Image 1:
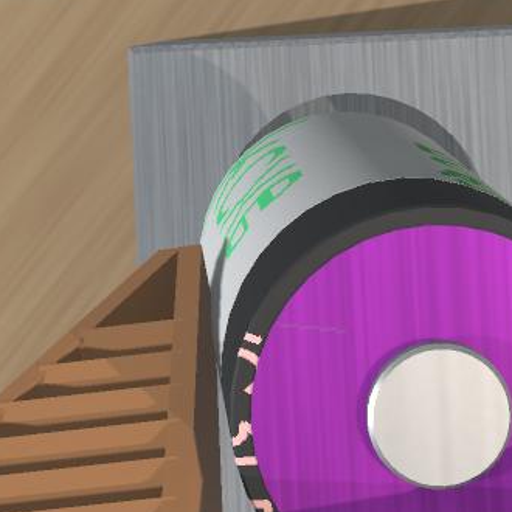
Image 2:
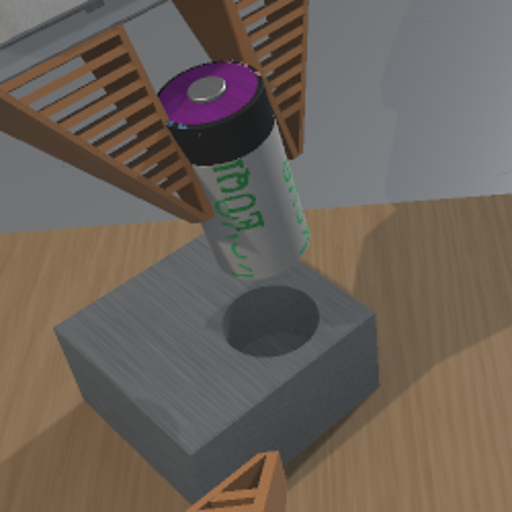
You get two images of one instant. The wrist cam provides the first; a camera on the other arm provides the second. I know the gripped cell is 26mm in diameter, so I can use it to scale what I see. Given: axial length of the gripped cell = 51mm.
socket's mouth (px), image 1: (353, 229)
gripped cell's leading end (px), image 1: (344, 256)
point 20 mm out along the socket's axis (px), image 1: (354, 254)
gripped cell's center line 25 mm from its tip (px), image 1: (382, 320)
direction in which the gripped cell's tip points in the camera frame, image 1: [-0.04, -0.02, 1.00]
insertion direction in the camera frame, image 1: [0.07, 0.04, 1.00]
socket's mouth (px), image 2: (270, 320)
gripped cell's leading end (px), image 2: (262, 245)
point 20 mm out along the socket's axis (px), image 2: (262, 271)
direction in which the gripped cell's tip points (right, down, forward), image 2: [0.15, 0.67, 0.73]
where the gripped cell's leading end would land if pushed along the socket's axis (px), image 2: (275, 320)
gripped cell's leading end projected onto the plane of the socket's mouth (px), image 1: (344, 218)
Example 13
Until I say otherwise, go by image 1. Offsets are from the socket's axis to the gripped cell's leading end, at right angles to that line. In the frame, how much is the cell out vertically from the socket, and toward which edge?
1 mm, toward the top edge
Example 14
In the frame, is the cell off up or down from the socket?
up
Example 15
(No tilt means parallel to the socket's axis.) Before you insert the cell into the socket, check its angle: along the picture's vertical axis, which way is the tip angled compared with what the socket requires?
Up
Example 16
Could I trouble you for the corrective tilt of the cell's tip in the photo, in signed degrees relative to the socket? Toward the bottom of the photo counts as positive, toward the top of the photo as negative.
+3°
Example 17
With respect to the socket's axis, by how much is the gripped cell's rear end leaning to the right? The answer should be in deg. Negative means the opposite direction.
7
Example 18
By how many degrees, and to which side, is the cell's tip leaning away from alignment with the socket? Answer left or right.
7 degrees, left
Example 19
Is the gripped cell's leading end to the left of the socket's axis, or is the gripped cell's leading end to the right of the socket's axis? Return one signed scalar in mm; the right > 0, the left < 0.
-1
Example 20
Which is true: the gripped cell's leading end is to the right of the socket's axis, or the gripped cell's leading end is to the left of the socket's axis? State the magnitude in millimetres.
1 mm left
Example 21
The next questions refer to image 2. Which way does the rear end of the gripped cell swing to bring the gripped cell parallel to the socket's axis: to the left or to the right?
right
